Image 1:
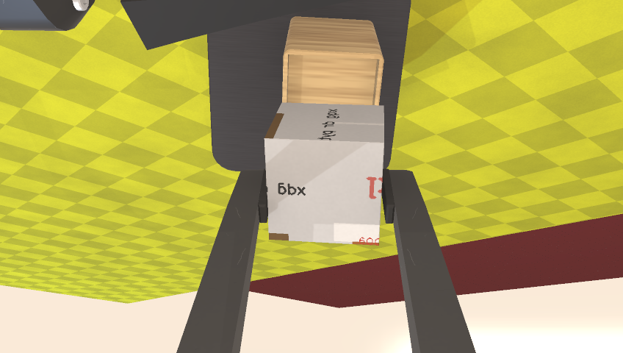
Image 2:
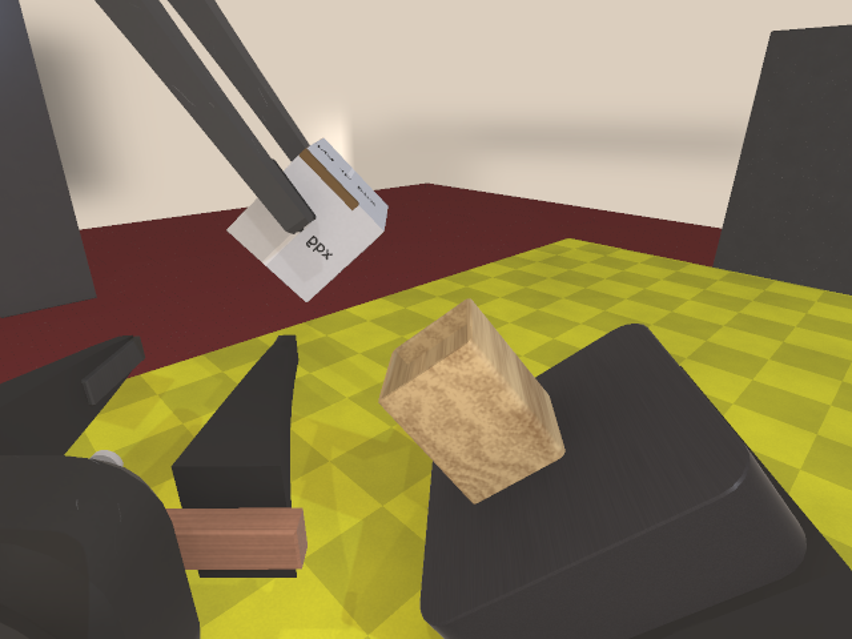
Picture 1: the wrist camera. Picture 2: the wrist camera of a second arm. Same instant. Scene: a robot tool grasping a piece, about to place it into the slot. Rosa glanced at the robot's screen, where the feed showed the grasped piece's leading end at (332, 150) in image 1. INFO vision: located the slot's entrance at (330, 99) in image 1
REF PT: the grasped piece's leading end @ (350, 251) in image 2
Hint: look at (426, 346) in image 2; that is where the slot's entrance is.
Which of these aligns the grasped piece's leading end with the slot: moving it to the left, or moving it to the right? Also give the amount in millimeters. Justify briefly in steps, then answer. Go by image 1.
Leading end at (332, 150), slot at (330, 99)
Gap along the axis ≈ 32.0 mm
Pushed straight in, it lands at (330, 103)
Its miss has a component of 0.3 px to the left
Scale that way ≈ 3.29 px/mm
Offset = 0.3 / 3.29 = 0.1 mm
So: right, 0.1 mm
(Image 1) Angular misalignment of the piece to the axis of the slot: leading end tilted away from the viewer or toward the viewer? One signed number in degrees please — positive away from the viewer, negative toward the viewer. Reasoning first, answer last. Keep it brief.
Leading end at (332, 150)
20 mm back along its center line: (324, 186)
If it were straight, that would be at (333, 191)
The difference has a component of 4.6 px toward the viewer
At about 3.85 px/mm, that's 4.6 / 3.85 = 1.2 mm
Its back end leans asin(1.2 / 20) = 3° that way, so its leading end points away from the viewer
So: 3
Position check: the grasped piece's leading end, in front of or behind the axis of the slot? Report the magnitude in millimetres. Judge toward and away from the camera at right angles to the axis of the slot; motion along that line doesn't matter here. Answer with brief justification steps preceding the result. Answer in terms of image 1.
Image 1: leading end at (332, 150), slot at (330, 99)
Image 2: leading end at (350, 251), slot at (426, 346)
Let g be the gap along the axis, d the offset away from image 1's camera, and s the offset to the right in image 1
s ≈ -0.1 mm
In image 1 it looks 12.9 mm out along the axis: 0.37 g + 0.93 d = 12.9
In image 2 it looks 30.3 mm out along the axis: 0.95 g - 0.08 d + 0.3 s = 30.3
Solving: g = 32.0 mm, d = 1.1 mm
So: behind, 1.1 mm
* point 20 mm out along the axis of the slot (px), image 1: (331, 126)
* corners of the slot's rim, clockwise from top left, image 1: (288, 54), (379, 59), (370, 141), (285, 137)
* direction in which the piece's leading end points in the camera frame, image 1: [0.11, -0.43, 0.89]
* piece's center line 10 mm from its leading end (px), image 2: (320, 222)
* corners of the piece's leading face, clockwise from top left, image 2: (323, 267), (388, 206), (384, 231), (306, 302)
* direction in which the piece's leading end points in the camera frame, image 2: [0.67, 0.67, 0.32]
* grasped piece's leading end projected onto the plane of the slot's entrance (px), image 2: (430, 344)
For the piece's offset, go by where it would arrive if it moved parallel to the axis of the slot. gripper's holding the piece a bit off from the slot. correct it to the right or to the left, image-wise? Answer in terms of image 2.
to the left
